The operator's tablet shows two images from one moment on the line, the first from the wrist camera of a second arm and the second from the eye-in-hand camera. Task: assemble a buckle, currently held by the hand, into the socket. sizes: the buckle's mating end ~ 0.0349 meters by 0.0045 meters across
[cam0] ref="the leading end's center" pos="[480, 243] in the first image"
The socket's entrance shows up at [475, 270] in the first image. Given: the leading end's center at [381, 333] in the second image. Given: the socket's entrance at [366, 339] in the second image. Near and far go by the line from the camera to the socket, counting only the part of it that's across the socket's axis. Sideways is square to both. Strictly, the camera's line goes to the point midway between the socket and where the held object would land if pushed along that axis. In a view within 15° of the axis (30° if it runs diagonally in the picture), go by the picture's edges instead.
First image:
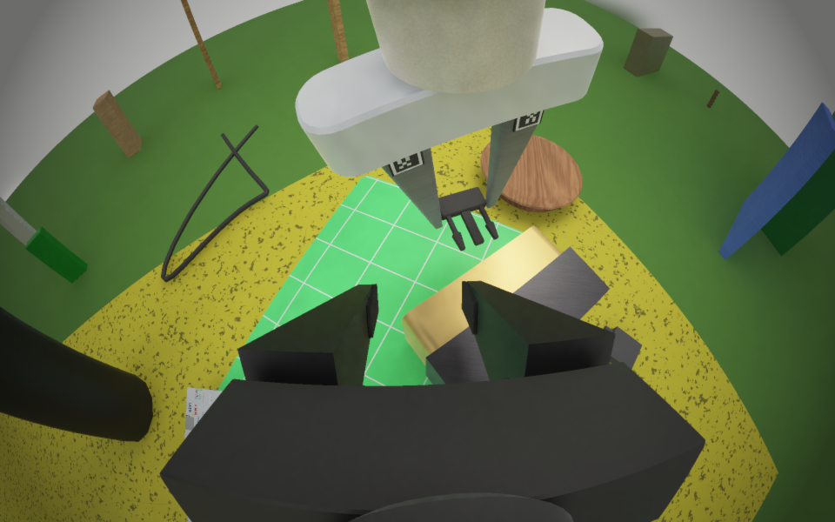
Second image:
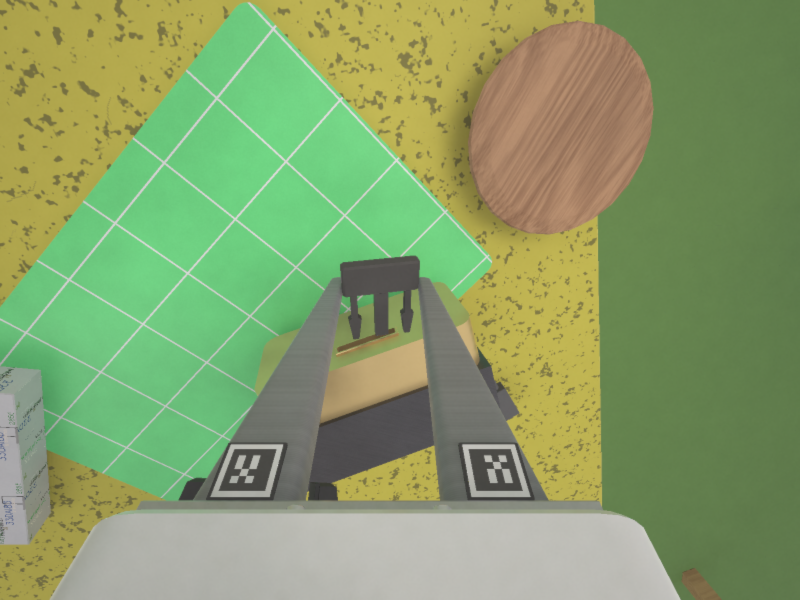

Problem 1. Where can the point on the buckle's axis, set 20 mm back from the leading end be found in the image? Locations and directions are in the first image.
[469, 221]

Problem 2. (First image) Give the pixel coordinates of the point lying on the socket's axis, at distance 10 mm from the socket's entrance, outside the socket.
[467, 261]

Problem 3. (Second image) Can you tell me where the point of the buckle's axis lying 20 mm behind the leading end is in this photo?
[380, 303]

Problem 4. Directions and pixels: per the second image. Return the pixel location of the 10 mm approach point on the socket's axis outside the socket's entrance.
[361, 326]

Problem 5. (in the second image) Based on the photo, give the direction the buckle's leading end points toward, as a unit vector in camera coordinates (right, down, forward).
[0.00, 0.84, 0.54]

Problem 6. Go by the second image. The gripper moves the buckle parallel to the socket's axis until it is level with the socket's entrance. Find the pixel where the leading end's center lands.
[386, 348]

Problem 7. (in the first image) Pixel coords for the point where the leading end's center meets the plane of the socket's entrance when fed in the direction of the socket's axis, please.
[489, 253]

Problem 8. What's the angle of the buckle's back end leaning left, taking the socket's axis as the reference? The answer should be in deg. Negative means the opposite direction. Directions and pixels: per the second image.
-14

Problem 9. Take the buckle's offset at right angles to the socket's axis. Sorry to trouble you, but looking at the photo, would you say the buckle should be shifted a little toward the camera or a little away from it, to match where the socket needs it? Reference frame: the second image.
away

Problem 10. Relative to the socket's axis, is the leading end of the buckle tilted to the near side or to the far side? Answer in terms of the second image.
far side

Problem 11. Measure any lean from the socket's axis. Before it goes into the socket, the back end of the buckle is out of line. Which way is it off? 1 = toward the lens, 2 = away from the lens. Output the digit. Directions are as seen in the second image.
1

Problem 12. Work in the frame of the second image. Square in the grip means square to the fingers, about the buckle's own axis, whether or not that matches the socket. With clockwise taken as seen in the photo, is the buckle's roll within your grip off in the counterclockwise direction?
Yes

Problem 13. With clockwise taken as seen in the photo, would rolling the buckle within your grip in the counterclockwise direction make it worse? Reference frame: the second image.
Yes

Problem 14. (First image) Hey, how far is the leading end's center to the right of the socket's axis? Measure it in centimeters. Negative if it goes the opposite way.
1.6

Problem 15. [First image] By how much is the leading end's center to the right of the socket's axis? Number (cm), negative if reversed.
1.6
